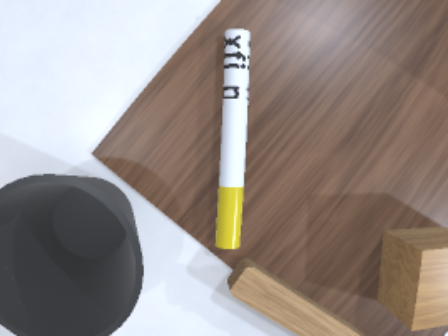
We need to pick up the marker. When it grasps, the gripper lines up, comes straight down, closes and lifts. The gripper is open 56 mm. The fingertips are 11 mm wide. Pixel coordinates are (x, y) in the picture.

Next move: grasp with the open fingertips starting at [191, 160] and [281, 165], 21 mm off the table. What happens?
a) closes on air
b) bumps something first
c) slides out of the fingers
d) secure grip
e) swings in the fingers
a
